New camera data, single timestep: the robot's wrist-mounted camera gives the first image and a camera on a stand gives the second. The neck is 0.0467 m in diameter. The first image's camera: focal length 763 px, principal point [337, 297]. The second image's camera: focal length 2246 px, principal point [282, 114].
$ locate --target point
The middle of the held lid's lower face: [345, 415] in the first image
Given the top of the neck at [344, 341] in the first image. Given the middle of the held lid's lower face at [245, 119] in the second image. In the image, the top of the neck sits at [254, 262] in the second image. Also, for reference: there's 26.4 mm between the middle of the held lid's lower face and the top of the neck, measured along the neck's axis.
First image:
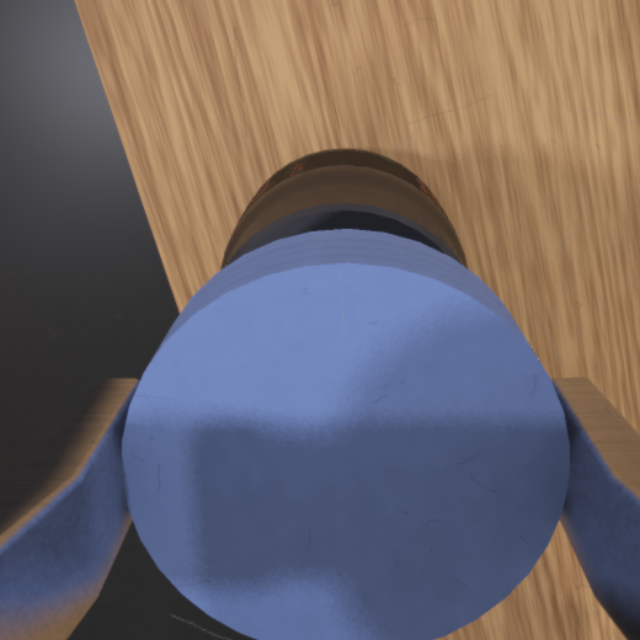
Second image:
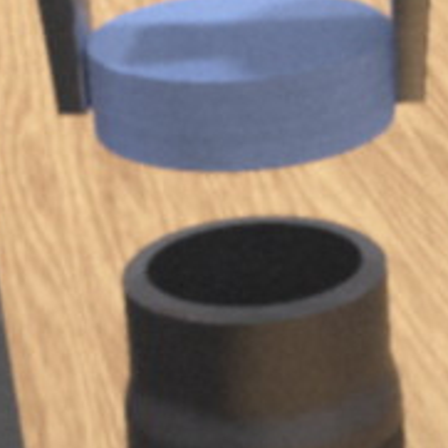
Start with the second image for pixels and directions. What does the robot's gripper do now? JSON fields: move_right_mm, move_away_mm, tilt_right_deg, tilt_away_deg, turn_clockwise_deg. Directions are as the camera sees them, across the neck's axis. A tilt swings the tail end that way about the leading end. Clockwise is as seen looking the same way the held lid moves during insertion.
{"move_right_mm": -0.1, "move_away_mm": 0.0, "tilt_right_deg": 0, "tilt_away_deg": 0, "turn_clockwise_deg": 0}
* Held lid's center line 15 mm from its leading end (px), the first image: [345, 476]
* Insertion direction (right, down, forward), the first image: [0.01, -0.32, 0.95]
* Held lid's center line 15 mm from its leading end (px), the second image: [239, 35]
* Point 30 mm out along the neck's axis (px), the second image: [243, 99]
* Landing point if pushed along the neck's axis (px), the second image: [254, 262]
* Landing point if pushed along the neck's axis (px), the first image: [344, 341]
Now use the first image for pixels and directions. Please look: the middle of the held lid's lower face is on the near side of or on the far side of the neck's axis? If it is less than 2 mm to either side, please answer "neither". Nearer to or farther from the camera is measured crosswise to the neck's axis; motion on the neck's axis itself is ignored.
neither
